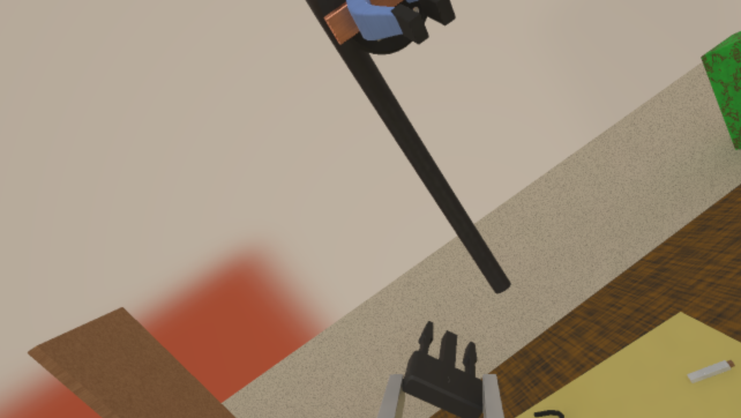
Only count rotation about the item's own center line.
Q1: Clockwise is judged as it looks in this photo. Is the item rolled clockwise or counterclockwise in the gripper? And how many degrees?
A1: clockwise, 29°
